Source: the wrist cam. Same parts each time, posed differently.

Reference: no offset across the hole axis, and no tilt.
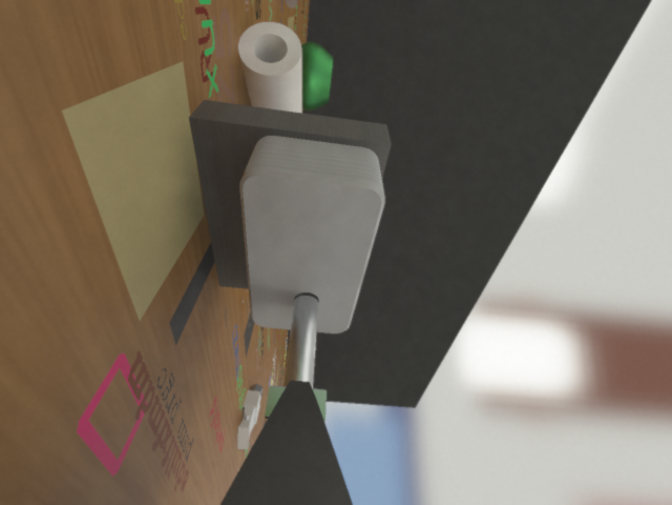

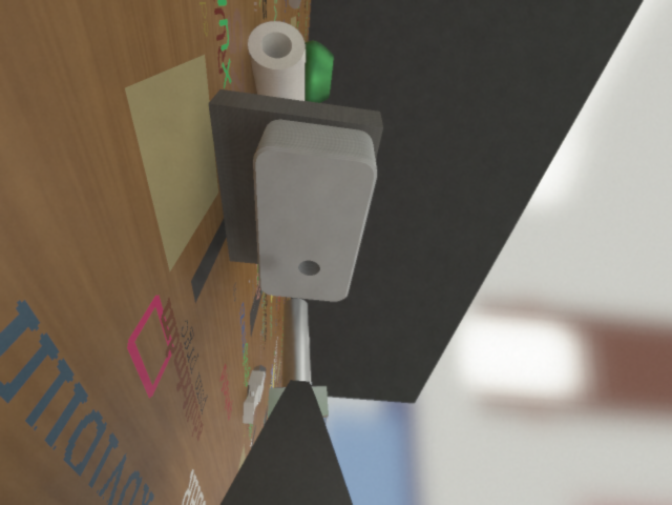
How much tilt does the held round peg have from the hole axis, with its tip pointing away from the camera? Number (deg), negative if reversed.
+3
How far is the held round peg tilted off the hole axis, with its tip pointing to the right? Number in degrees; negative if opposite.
-6
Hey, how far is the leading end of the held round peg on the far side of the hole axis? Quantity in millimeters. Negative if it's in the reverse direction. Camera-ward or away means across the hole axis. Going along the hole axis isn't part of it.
0
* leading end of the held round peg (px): [295, 306]
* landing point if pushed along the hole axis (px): [300, 266]
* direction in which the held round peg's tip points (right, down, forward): [-0.09, -0.67, 0.74]

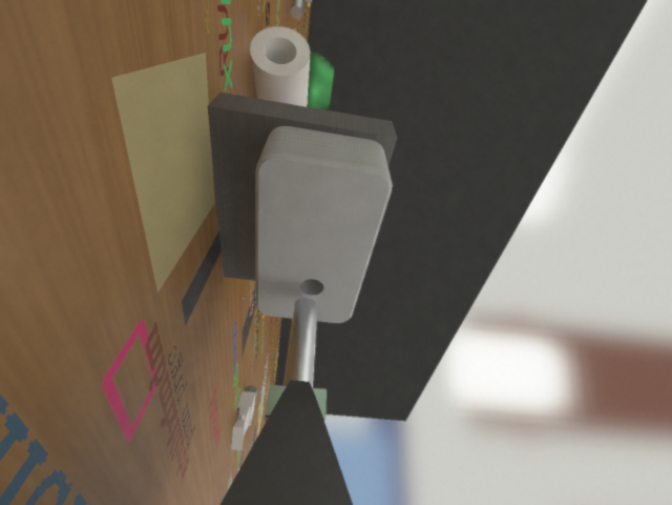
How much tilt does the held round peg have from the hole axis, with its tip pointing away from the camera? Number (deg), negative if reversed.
0
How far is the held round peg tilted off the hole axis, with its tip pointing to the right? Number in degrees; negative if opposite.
0
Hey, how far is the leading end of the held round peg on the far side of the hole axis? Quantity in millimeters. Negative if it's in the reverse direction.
+3
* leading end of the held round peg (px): [306, 305]
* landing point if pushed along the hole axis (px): [307, 291]
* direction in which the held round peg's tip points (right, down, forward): [0.02, -0.67, 0.74]

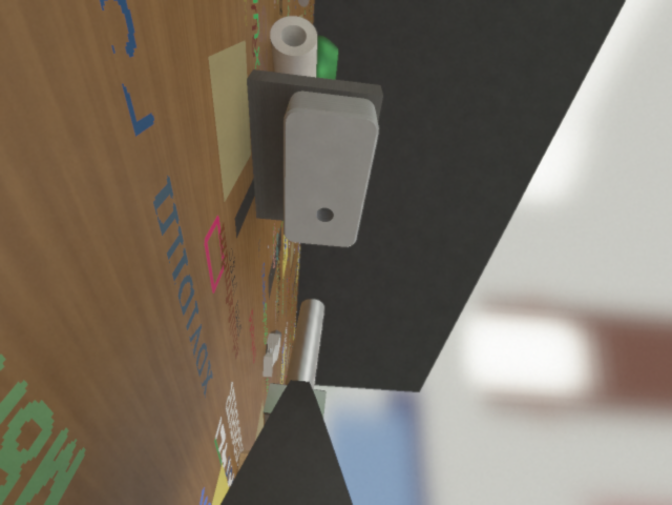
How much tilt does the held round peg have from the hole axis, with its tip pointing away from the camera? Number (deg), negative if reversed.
+3
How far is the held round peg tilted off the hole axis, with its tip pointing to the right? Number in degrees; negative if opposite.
+4
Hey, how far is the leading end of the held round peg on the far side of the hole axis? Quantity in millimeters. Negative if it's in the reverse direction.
-4
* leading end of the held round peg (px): [312, 307]
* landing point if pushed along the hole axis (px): [320, 209]
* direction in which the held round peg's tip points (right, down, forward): [0.09, -0.65, 0.75]

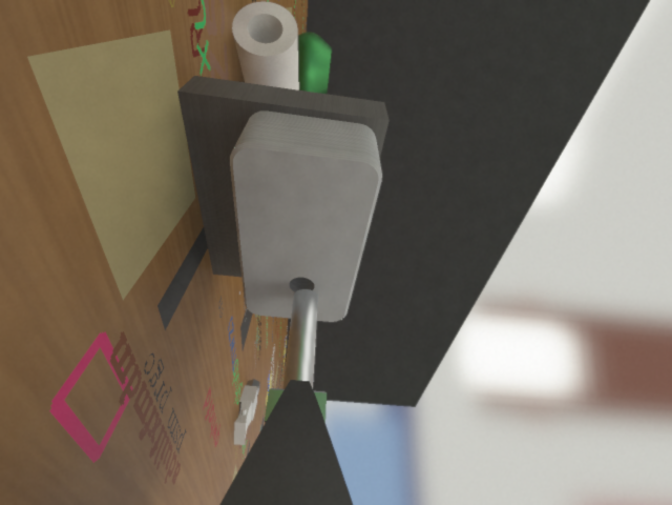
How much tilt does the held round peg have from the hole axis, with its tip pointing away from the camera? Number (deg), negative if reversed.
-6
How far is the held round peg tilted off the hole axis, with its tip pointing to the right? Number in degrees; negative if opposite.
-1
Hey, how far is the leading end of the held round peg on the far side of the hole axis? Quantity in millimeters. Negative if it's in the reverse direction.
+3
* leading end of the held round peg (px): [306, 296]
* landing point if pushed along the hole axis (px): [306, 290]
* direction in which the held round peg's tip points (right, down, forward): [0.02, -0.77, 0.64]

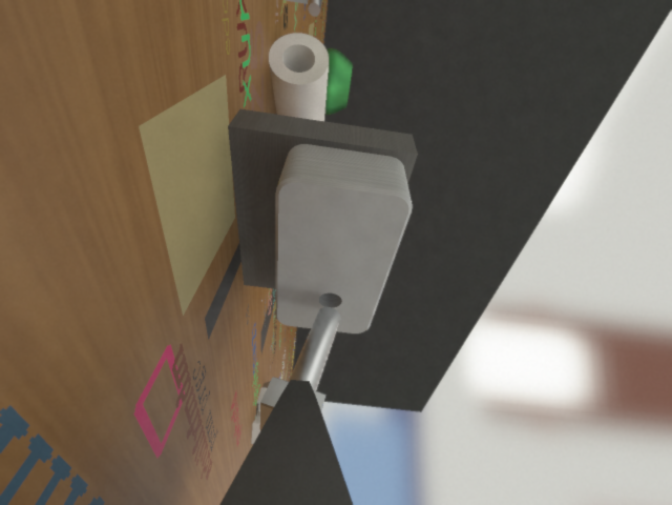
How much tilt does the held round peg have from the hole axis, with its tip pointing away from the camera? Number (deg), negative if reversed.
+8
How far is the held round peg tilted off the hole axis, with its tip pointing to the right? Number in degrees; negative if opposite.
+13
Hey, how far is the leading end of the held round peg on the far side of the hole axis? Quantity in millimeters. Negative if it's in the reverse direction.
+1
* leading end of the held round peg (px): [329, 315]
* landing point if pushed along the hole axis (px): [330, 302]
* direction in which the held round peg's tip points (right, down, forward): [0.26, -0.56, 0.79]

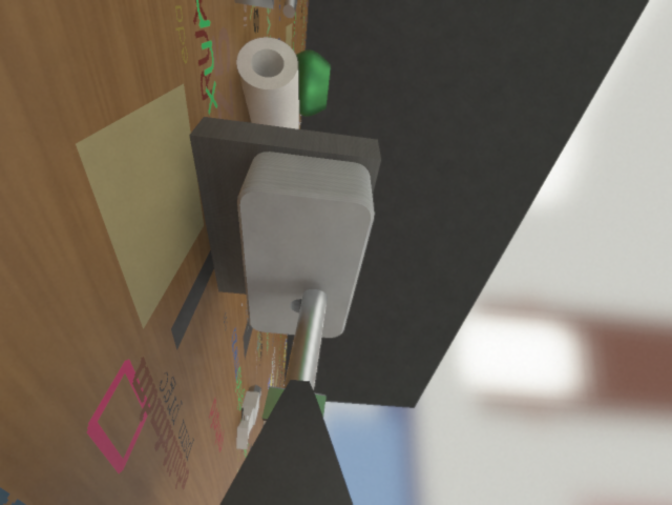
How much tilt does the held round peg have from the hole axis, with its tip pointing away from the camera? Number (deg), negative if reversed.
-8
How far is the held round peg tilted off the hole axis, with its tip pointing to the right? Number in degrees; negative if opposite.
+5
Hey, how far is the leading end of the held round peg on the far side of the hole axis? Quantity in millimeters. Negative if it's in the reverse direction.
-13
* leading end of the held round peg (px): [315, 296]
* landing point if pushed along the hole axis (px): [315, 288]
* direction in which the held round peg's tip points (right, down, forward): [0.12, -0.77, 0.62]

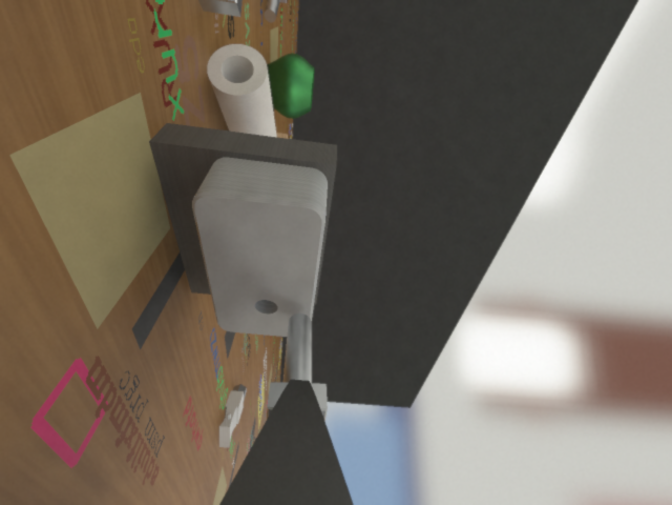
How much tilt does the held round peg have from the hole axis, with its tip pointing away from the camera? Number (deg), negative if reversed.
+16
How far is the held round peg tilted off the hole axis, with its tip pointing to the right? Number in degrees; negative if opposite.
-2
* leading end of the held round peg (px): [299, 322]
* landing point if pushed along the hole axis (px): [301, 309]
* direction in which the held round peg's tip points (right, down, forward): [-0.06, -0.48, 0.88]
